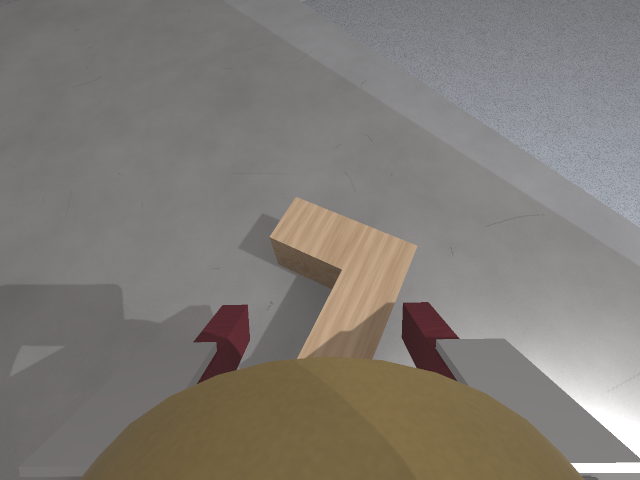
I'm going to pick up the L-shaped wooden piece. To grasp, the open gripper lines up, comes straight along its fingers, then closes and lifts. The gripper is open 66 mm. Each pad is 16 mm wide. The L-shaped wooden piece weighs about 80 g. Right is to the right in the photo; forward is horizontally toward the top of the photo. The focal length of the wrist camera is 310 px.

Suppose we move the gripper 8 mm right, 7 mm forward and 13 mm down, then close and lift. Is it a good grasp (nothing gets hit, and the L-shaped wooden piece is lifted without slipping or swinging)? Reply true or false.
true

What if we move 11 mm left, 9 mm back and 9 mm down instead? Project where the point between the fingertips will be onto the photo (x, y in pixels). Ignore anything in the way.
(301, 344)

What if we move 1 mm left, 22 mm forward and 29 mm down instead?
(324, 292)
